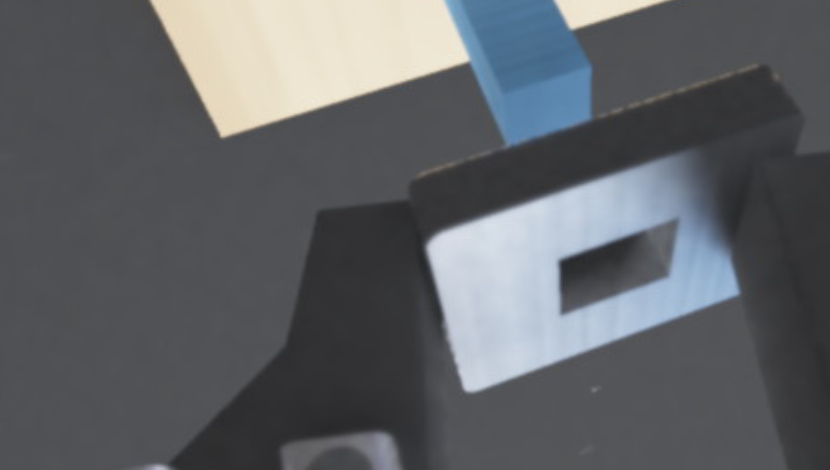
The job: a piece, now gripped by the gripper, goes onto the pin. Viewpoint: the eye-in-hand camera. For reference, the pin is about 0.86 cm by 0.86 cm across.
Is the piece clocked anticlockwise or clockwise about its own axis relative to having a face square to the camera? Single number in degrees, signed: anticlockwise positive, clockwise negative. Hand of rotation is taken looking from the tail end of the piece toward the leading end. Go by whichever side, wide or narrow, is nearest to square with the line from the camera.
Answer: -13

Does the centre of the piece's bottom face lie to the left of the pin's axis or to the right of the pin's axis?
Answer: Left

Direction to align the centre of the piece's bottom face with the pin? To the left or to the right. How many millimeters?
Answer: Right, 0.6 mm

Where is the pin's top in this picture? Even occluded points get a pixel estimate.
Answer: (548, 108)

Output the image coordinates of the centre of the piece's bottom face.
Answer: (592, 216)

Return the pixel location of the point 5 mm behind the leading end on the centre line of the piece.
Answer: (615, 264)

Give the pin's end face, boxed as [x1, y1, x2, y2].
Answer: [502, 66, 591, 148]

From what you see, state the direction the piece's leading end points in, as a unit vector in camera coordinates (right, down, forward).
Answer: [-0.34, -0.74, 0.58]

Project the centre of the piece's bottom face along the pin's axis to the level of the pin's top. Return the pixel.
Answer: (541, 110)
